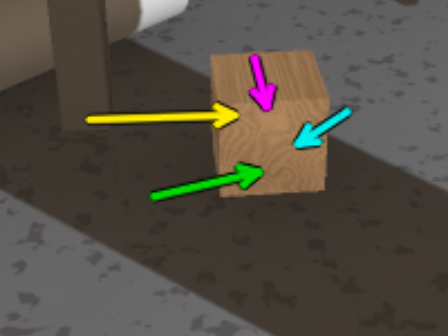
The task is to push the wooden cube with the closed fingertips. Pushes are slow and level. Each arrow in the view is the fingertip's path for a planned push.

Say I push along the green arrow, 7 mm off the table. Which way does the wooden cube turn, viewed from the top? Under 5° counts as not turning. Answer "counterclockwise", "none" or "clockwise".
counterclockwise
